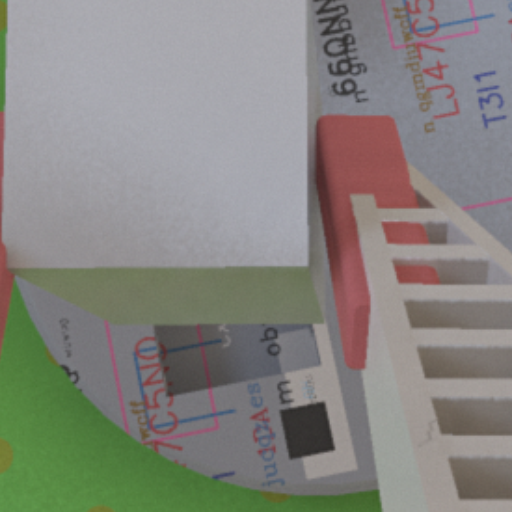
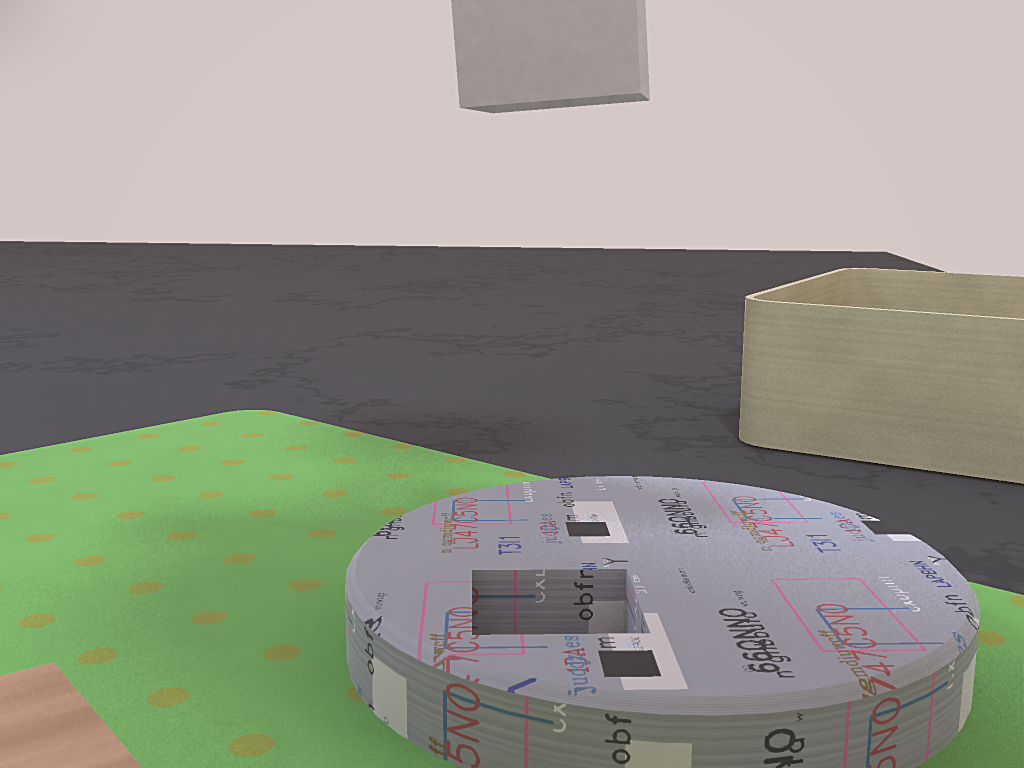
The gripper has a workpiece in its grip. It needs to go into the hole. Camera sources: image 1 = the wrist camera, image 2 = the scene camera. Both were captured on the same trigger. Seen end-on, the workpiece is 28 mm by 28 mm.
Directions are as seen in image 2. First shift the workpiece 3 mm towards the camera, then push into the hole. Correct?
No. Tilt the workpiece's top 4 deg right, pivoting on its tip. Roll it 12 deg counterclockwise, as seen from its top. Then make that move, and push it straight in.
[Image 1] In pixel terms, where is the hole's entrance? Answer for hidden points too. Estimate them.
(228, 304)
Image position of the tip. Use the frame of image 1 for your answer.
(219, 219)
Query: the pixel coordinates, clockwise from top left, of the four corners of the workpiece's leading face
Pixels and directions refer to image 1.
(117, 119), (323, 115), (324, 323), (114, 324)
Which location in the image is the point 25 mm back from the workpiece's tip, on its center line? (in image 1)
(200, 189)
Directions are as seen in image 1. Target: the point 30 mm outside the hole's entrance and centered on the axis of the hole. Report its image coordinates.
(226, 286)
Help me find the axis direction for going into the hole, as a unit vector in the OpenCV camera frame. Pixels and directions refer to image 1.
[0.02, 0.17, 0.98]
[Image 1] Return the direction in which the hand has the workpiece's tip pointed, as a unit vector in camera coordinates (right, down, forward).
[0.09, 0.16, 0.98]
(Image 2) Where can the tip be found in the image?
(560, 104)
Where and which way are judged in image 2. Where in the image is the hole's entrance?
(555, 599)
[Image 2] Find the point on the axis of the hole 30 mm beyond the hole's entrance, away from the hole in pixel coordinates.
(557, 435)
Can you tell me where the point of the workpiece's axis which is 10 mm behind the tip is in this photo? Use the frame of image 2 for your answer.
(556, 41)
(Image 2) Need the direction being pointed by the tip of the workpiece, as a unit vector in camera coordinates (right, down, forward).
[0.07, 0.98, 0.19]
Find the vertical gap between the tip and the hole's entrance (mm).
86
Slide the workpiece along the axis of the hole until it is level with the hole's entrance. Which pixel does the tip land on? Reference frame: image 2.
(554, 593)
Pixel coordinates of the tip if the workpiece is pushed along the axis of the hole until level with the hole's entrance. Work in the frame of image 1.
(225, 290)
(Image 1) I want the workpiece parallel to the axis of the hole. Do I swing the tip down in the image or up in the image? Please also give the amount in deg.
1 deg down
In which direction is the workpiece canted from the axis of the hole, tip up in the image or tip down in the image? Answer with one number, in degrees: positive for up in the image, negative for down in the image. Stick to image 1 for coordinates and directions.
1
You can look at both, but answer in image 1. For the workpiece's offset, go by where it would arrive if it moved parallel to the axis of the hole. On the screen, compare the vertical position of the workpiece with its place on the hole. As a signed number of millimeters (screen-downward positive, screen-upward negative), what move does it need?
+3 mm
